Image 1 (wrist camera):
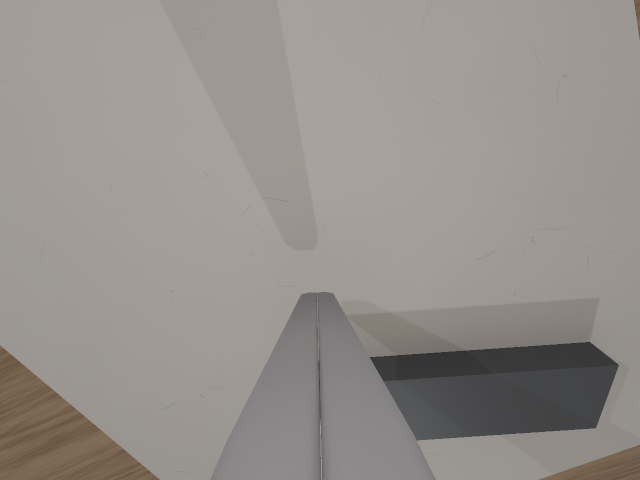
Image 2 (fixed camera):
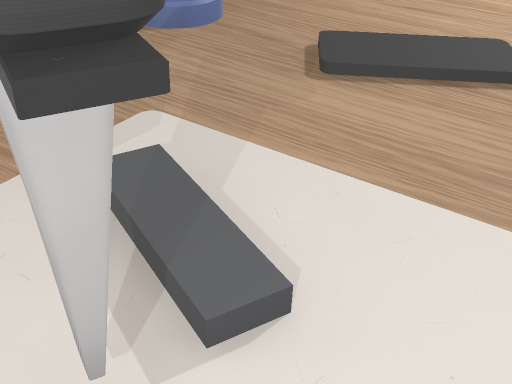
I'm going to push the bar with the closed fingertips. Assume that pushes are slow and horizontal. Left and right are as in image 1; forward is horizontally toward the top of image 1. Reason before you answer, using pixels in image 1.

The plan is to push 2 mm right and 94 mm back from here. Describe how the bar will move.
Center of mass: (456, 394)
Path: (317, 297) to (321, 463)
Looking along the push, its line passes 62 mm right of the center of mass.
Pushing on the right turns it counterclockwise.
Answer: It slides, and turns counterclockwise by about 35° (seen from above).
